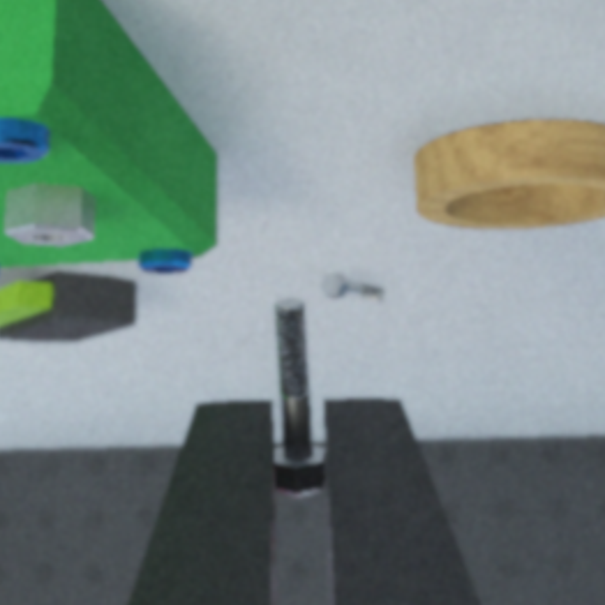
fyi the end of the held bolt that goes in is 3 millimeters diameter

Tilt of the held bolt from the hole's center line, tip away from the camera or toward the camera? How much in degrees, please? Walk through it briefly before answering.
If it were straight, the held bolt would be seen about 81° from end-on
It's seen about 107° from end-on
Its back end leans 107 - 81 = 26° away from the camera, so its tip points toward the camera
So: toward, 26°

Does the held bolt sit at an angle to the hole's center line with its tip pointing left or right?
left

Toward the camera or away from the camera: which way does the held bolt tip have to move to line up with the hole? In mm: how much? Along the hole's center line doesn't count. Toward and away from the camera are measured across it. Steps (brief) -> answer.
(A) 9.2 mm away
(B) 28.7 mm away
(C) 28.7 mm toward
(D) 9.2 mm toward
Tip at [289, 302], hole at [49, 237]
Gap along the axis ≈ 8.0 mm
Pushed straight in, it lands at [287, 217]
Its miss has a component of 21.3 px toward the camera
Scale that way ≈ 2.31 px/mm
Offset = 21.3 / 2.31 = 9.2 mm
So: A
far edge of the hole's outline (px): [51, 241]
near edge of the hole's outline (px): [48, 233]
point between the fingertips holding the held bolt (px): [299, 431]
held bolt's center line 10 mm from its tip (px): [295, 407]
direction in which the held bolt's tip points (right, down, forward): [-0.06, -0.99, -0.10]
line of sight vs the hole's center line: 78°
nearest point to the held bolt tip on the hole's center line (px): [45, 318]
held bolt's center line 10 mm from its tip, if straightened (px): [291, 415]
